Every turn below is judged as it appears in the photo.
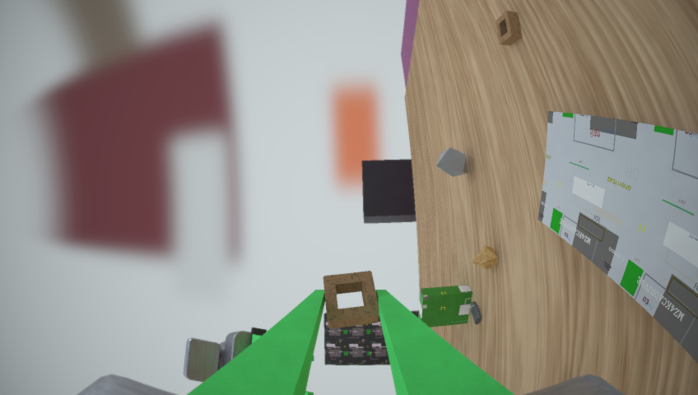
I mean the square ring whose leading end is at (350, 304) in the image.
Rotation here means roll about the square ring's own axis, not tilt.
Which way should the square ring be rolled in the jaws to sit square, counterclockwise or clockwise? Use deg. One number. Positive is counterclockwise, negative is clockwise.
-7
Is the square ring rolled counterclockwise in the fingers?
yes
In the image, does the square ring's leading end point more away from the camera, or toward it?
away
